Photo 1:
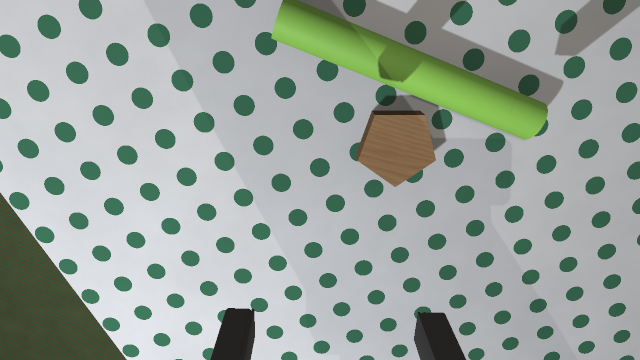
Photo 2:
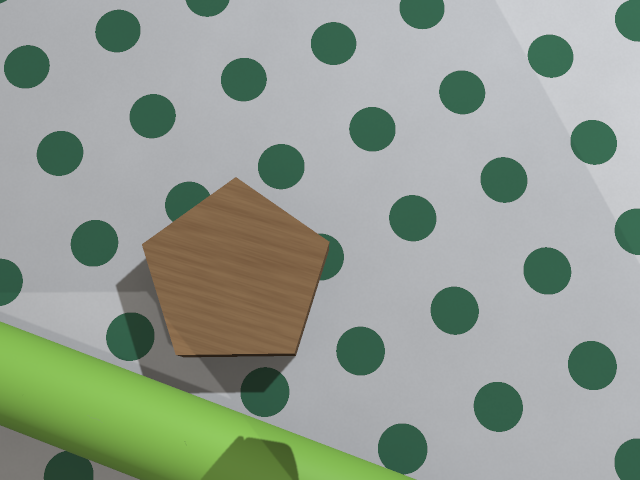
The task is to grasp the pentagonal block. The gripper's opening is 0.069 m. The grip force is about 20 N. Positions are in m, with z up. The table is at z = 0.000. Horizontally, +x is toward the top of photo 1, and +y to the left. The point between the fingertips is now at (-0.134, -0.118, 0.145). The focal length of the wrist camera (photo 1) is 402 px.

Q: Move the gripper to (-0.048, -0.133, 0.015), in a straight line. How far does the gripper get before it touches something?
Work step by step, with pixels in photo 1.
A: Path of the gripper's tip: (335, 324) to (350, 80)
Height above the table: 0.145 m to 0.015 m
After 0.145 m, a finger hits the rod at (421, 84).
Answer: About 0.145 m

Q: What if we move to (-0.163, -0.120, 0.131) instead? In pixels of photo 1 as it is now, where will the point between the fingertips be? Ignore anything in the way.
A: (337, 353)

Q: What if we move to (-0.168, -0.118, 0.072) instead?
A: (328, 287)
